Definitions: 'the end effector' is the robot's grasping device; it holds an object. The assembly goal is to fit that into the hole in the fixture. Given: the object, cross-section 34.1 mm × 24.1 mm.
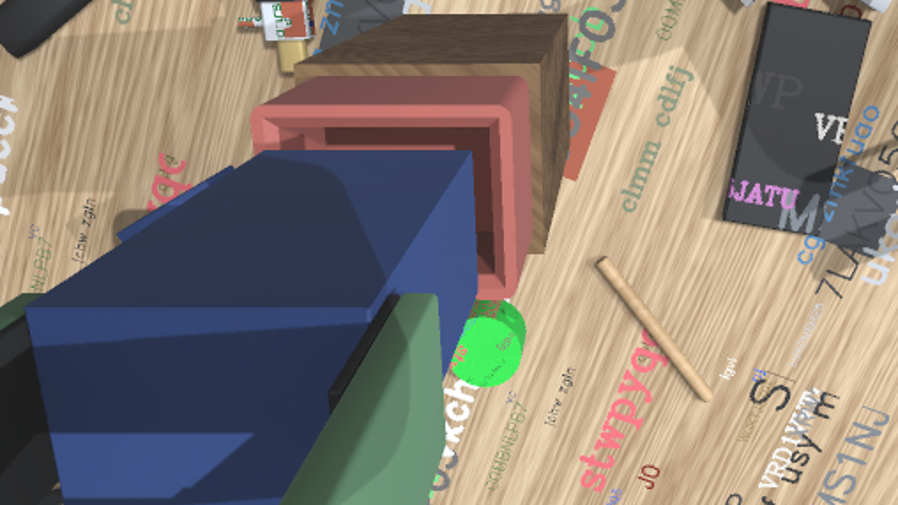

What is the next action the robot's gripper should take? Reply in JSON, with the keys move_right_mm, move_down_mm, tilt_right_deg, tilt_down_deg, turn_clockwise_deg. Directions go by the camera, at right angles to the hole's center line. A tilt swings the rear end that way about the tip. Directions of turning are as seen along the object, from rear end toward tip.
{"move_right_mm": 0.0, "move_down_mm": 0.0, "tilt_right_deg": 0, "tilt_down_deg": 0, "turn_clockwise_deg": 0}
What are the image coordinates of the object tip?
x=373, y=221
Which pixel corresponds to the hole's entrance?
x=387, y=205
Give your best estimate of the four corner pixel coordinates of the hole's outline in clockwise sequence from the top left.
x=274, y=129, x=487, y=129, x=494, y=278, x=291, y=277
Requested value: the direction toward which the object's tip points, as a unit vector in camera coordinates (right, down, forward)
[0.02, -0.37, 0.93]
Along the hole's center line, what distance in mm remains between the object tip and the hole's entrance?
11 mm
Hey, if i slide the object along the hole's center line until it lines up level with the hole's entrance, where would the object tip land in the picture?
x=387, y=205
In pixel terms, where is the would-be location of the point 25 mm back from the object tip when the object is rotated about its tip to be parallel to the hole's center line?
x=339, y=264
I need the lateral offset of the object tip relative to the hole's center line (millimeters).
0
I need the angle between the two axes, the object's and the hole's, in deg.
0.0
